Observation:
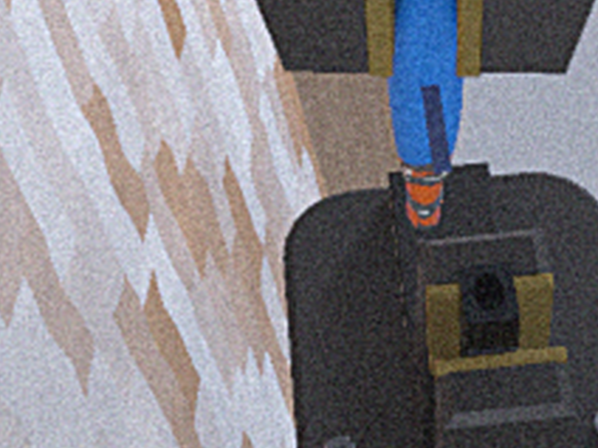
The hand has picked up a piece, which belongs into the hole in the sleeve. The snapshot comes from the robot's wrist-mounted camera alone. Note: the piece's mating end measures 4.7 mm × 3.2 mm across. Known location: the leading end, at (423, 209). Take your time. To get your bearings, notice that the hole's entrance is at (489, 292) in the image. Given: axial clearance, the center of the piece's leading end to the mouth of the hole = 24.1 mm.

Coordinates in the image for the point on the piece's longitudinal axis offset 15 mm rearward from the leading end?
(424, 111)
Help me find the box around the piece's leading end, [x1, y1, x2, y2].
[406, 189, 440, 230]
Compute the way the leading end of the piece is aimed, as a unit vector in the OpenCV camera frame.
[0.04, 0.54, 0.84]
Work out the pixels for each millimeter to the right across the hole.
9.2
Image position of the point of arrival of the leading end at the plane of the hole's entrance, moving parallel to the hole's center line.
(429, 340)
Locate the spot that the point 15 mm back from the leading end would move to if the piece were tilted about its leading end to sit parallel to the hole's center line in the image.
(418, 109)
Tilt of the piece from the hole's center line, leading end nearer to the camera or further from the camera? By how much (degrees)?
1° further
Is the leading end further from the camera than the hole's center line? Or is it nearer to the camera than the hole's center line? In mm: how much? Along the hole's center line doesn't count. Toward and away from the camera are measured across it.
6.0 mm nearer
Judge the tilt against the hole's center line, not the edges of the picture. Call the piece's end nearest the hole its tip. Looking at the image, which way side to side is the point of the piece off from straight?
Left
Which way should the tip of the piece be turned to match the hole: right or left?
Right
